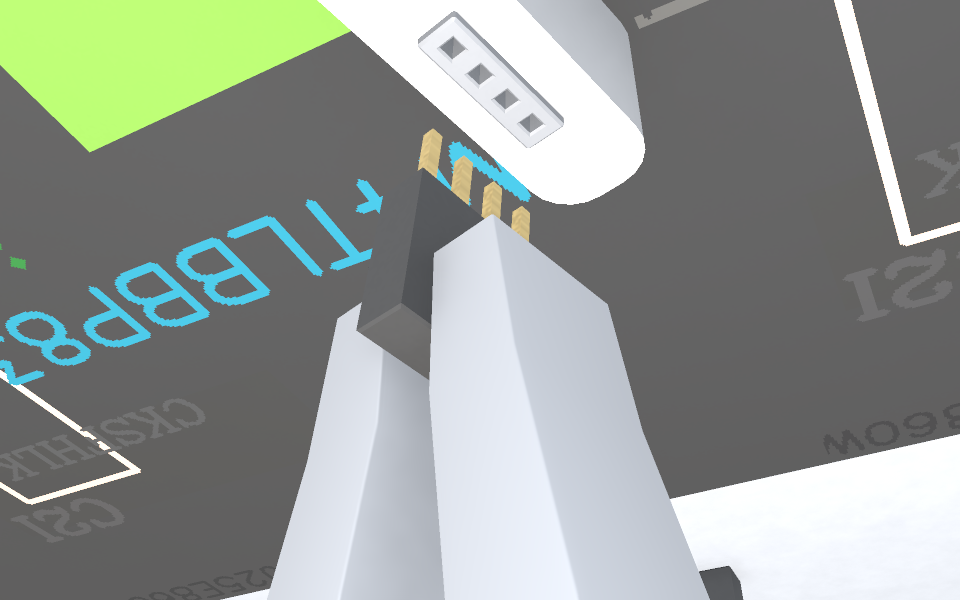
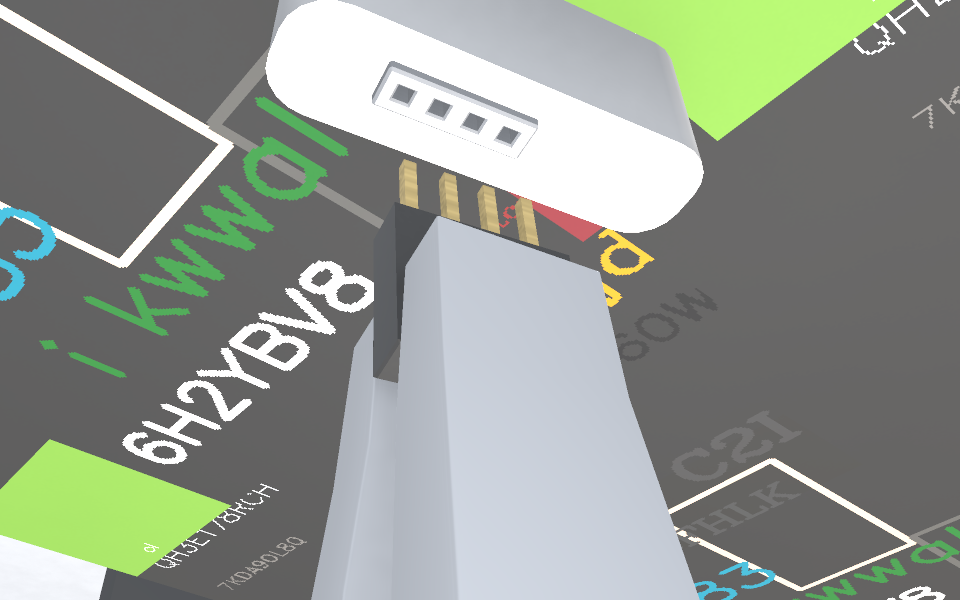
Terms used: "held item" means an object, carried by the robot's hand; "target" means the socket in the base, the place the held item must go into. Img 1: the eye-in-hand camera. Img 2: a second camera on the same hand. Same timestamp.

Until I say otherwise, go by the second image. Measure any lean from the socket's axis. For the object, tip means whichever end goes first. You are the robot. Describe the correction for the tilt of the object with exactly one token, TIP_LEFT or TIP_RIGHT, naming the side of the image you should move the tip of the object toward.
TIP_RIGHT
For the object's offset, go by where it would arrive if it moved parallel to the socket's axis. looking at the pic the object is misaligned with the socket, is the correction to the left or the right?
to the left
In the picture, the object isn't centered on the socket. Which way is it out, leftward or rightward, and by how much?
Rightward, 1.0 mm
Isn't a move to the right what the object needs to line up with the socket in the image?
No
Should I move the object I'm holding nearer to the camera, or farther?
I should move it farther.
